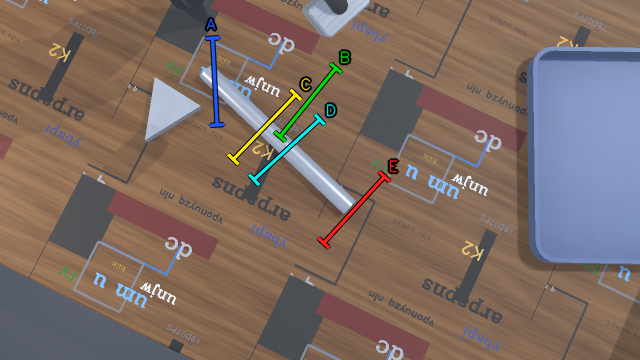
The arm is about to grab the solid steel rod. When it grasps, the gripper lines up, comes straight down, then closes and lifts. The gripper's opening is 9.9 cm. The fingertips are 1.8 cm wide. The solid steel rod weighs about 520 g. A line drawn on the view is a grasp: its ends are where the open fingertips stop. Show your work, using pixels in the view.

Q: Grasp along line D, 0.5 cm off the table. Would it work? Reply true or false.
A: Open fingertips: (254, 179) and (319, 119)
Way in: clear.
The fingers overlap it by 1.5 cm from their tips.
Width at the pads: 2.0 cm
Once gripped, the pads press on it head-on.
Weight: about 520 g
Center of mass: (277, 139), 1.5 cm horizontally from the middle of where it's gripped
The pads can hold that.
Answer: true
